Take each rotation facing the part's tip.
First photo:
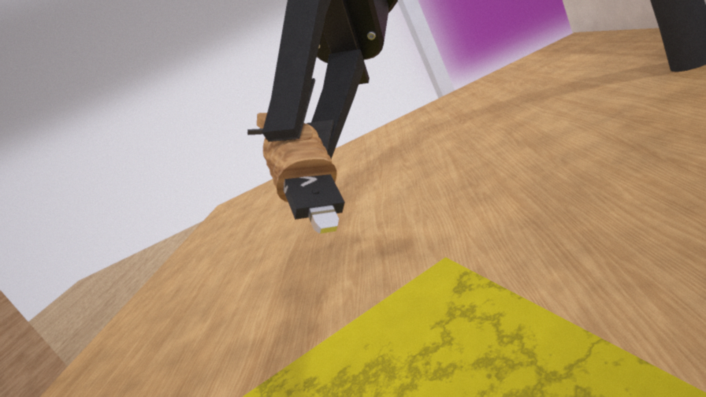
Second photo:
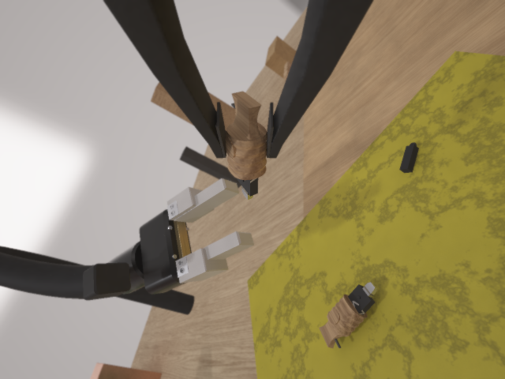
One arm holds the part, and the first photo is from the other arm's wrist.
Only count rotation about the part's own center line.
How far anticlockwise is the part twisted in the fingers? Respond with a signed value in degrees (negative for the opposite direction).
-29

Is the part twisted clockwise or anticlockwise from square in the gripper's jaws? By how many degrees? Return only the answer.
clockwise, 29°
